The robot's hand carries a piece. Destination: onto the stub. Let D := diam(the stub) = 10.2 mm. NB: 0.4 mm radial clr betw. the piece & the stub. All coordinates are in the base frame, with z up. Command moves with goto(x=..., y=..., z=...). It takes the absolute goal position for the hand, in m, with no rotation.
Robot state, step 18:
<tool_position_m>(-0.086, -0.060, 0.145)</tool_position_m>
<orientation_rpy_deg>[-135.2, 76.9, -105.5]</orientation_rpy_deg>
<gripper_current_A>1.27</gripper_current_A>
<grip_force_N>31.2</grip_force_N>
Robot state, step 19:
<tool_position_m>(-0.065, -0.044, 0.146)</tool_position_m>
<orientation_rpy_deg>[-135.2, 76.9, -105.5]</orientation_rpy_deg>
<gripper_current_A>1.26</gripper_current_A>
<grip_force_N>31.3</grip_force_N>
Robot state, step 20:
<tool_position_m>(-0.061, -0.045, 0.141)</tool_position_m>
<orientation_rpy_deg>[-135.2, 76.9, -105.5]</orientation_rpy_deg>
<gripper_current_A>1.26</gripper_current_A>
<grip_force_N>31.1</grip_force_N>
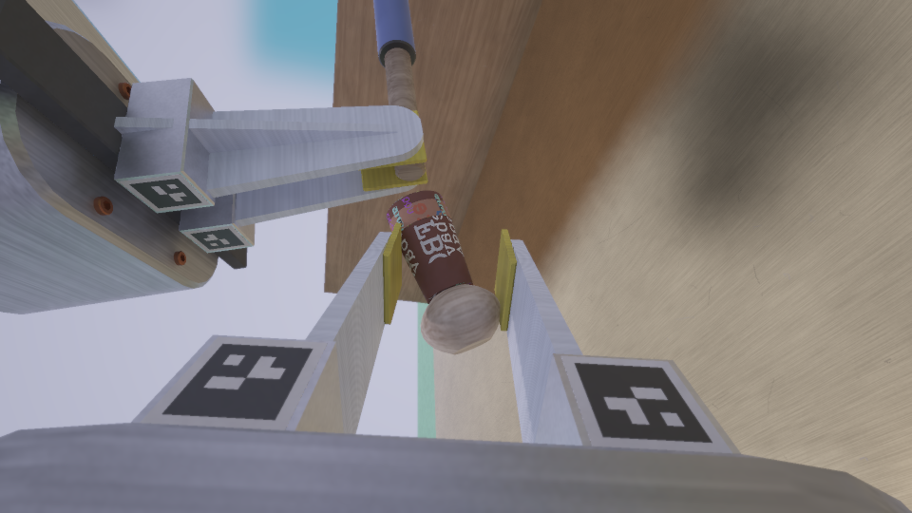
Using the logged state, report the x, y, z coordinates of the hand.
(-0.061, -0.045, 0.141)
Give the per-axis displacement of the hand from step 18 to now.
(0.025, 0.015, -0.004)
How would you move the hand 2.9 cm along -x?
goto(x=-0.090, y=-0.045, z=0.141)
